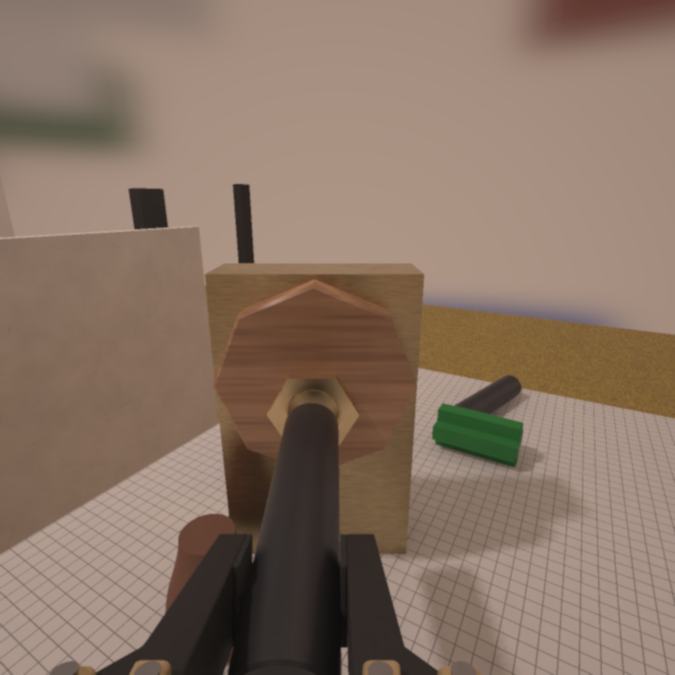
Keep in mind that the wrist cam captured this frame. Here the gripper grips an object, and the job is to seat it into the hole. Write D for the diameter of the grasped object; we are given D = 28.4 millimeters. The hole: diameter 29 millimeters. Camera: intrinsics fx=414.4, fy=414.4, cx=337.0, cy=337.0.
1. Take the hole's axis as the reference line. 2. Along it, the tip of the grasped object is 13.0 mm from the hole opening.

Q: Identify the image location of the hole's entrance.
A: [313, 415]

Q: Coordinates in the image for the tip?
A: [311, 427]

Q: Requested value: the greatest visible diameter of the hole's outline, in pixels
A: 52

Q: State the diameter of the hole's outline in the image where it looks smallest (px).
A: 46

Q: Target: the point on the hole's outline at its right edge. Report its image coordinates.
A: [338, 418]

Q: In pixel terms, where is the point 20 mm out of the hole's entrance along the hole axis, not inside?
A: [310, 434]

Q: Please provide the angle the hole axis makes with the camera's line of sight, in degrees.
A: 29

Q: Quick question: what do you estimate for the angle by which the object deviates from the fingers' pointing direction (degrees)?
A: 18

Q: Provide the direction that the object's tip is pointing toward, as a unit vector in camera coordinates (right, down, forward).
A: [0.00, -0.31, 0.95]

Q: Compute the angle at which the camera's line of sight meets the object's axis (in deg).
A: 30

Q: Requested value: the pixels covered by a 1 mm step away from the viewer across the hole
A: 1.6

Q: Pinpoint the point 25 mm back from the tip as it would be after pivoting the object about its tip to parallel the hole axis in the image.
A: [308, 454]

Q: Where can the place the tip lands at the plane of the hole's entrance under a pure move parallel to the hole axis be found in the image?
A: [313, 415]
